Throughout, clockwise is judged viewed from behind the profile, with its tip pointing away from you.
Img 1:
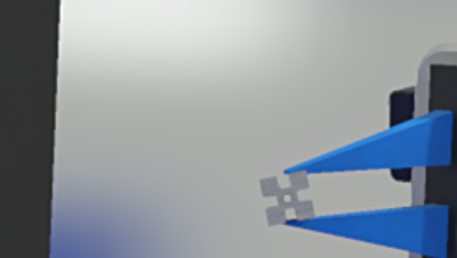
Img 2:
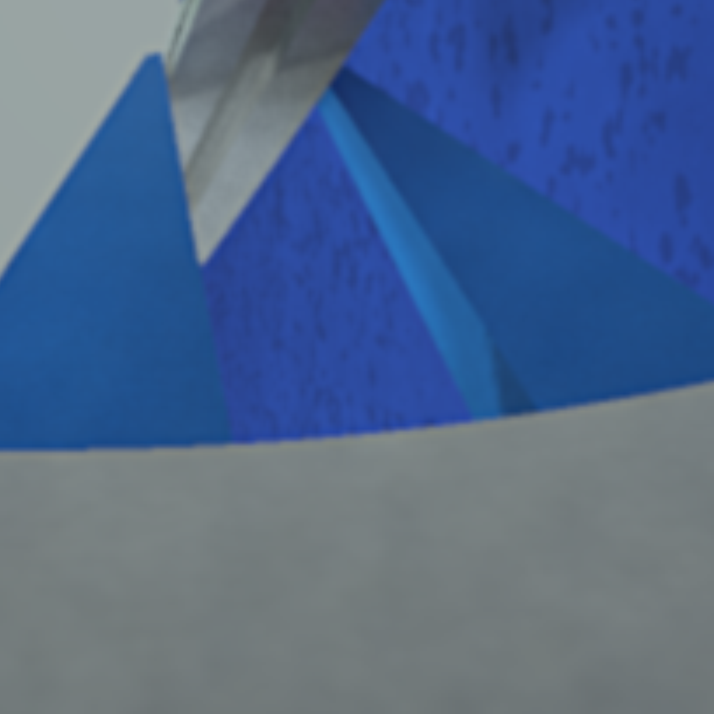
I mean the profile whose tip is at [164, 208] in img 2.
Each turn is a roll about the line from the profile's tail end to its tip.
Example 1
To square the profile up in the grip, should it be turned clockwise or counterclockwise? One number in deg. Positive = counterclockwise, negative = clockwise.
14
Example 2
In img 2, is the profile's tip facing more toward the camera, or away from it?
Away
